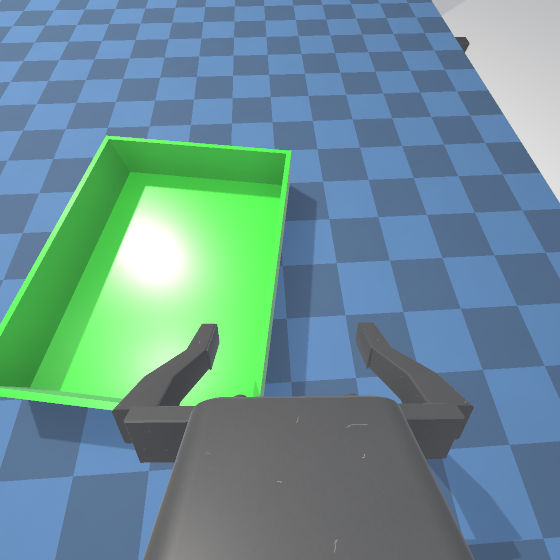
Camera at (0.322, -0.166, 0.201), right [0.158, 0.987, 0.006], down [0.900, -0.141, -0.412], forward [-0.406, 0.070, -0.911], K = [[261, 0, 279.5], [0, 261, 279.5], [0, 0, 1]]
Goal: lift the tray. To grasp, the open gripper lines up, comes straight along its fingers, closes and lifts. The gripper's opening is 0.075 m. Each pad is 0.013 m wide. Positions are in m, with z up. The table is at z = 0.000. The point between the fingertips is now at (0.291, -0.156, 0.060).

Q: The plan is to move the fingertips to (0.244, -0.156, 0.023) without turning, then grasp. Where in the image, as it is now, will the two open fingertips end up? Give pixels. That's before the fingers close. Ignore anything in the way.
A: (224, 282) and (324, 281)

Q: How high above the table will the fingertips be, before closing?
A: 0.023 m

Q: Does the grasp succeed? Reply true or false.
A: true
